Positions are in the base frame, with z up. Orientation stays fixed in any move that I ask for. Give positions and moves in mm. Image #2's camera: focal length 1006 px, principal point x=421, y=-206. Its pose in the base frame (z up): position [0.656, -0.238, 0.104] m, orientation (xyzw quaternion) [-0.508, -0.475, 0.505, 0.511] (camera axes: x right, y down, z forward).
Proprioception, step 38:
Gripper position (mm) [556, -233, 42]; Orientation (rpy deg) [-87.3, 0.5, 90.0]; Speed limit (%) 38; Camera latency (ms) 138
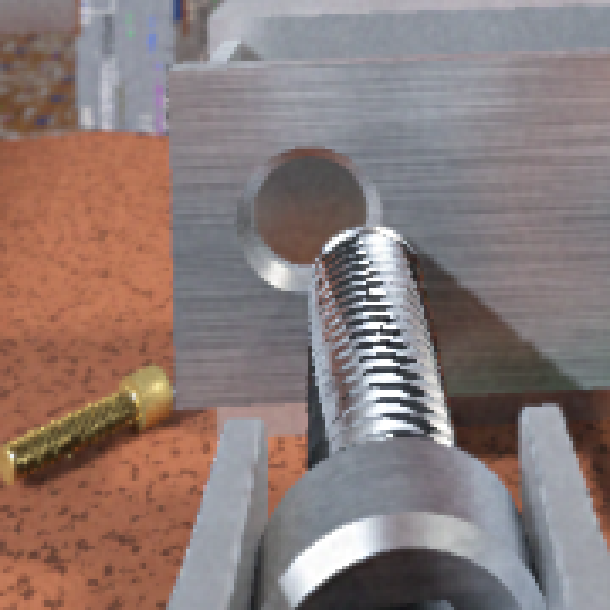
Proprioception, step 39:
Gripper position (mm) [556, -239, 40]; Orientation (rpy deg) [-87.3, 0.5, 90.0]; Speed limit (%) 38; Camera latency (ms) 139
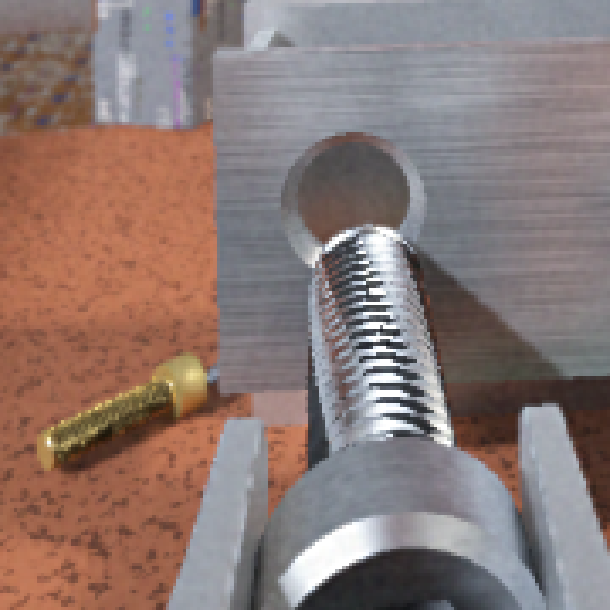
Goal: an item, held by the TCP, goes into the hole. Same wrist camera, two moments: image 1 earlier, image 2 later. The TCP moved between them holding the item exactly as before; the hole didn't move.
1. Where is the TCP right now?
[556, -239, 40]
